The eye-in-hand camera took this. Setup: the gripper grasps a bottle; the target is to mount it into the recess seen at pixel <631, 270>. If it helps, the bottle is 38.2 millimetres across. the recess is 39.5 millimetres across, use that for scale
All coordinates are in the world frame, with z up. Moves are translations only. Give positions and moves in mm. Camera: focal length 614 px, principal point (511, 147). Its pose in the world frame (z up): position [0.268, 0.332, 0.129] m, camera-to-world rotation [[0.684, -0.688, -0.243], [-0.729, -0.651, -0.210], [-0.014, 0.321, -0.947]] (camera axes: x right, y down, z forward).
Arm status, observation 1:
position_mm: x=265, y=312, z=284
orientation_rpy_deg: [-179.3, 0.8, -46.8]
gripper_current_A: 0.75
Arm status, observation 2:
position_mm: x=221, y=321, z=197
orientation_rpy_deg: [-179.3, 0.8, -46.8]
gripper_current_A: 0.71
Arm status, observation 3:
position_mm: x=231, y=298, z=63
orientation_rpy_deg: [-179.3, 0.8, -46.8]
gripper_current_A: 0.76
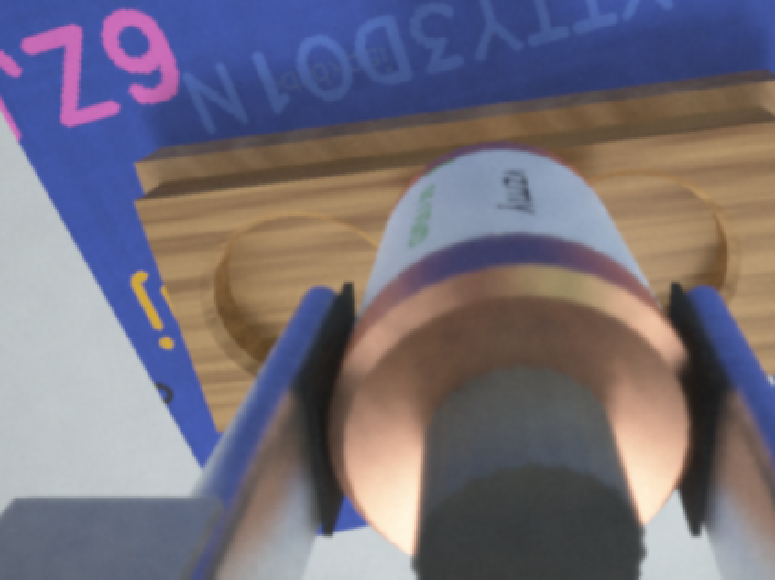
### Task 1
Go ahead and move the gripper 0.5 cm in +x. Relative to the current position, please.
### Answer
x=5, y=0, z=0

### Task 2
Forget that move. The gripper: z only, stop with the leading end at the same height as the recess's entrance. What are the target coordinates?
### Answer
x=231, y=298, z=50

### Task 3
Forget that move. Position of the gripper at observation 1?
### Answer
x=265, y=312, z=284

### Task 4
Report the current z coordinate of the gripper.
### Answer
63 mm
